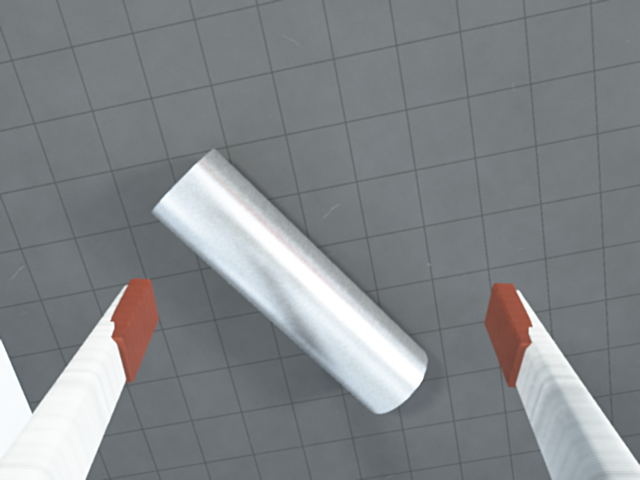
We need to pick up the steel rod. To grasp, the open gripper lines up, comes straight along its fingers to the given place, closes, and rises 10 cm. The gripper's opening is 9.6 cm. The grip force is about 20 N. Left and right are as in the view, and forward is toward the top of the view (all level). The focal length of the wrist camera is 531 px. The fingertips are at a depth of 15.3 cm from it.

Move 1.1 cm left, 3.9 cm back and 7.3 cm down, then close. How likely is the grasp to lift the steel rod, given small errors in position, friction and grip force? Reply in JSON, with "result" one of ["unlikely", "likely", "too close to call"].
{"result": "unlikely"}

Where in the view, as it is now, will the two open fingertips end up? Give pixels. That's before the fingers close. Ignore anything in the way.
[188, 315] and [405, 318]

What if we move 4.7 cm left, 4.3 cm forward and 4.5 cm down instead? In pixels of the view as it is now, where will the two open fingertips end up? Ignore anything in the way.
[48, 134] and [325, 137]

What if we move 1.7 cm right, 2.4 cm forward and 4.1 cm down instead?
[233, 190] and [508, 193]

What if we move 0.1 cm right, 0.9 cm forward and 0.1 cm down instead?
[157, 267] and [493, 271]
